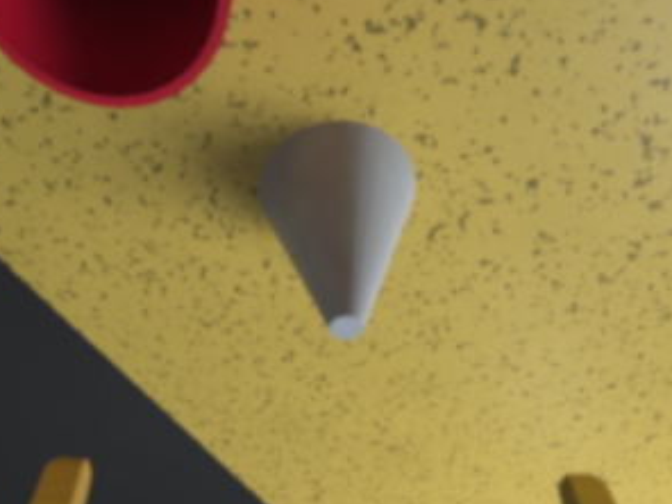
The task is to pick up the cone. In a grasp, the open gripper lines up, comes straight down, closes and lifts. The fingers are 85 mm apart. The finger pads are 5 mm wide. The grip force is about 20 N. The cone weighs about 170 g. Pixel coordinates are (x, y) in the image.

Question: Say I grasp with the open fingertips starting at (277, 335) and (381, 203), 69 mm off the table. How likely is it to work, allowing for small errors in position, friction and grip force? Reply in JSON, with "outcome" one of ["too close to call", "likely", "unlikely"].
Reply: {"outcome": "too close to call"}
